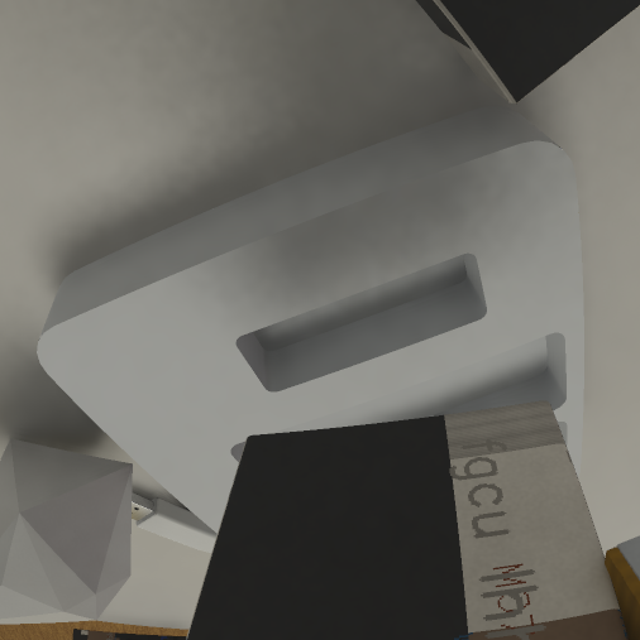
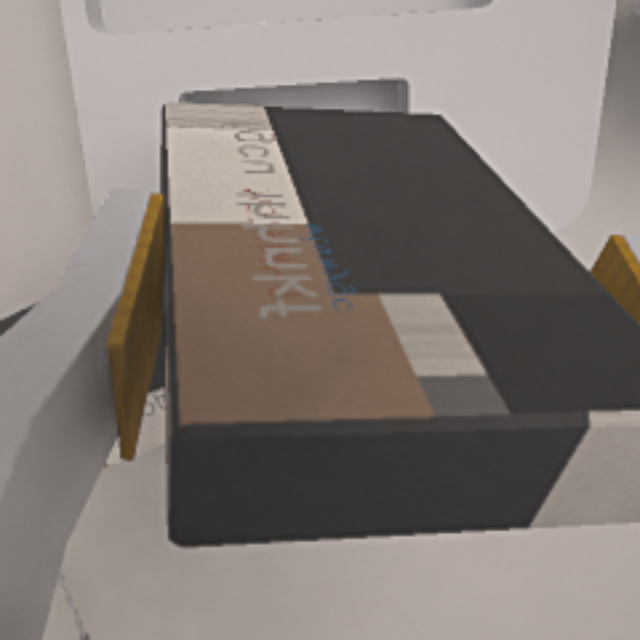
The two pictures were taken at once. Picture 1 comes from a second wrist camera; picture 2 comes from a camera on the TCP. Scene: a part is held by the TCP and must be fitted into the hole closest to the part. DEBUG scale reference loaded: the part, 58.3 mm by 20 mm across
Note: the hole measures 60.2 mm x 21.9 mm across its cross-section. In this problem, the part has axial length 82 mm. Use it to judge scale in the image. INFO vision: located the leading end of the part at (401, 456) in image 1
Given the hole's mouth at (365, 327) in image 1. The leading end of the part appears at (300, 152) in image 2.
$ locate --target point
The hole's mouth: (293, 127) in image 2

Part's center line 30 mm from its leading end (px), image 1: (403, 584)

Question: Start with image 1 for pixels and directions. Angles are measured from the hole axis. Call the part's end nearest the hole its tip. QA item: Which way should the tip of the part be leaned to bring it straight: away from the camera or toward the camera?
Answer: The tip should be leaned 14° toward the camera.
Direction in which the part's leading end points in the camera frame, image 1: [0.10, -0.46, 0.88]
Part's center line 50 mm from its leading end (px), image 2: (364, 300)
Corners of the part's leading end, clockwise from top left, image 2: (166, 105), (438, 117), (416, 193), (164, 186)

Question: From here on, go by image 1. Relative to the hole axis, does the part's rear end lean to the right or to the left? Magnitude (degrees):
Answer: Left, 9 deg

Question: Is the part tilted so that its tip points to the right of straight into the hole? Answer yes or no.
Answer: yes

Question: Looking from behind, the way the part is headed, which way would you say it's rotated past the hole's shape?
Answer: Clockwise.

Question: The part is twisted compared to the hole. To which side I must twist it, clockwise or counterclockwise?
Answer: Counterclockwise

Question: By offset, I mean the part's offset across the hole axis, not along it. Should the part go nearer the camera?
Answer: Yes

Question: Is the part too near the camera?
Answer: No
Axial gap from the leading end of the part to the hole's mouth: 37.6 mm
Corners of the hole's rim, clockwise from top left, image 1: (231, 339), (474, 250), (488, 316), (269, 394)
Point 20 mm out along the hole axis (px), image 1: (382, 388)
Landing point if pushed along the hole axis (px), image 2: (293, 124)

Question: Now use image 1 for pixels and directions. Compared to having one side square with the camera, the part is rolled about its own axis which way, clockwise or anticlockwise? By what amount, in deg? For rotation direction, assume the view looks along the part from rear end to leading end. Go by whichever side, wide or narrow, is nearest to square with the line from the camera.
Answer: Anticlockwise, 6 deg
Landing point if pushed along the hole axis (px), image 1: (366, 330)

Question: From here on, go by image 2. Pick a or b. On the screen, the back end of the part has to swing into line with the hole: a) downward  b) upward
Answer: b

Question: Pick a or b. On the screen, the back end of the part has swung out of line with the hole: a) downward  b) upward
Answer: a
